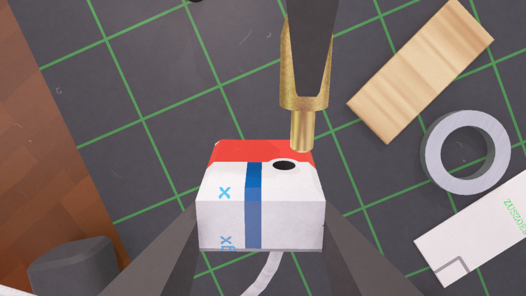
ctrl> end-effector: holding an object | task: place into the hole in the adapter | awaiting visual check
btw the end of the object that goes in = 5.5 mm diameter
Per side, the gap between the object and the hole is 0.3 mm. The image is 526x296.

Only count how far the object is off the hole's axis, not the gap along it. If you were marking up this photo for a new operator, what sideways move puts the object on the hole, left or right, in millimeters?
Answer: Left, 4.2 mm
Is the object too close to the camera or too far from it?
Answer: Too close
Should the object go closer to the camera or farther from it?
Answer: Farther
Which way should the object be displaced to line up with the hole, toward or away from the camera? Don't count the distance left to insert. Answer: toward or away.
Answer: away
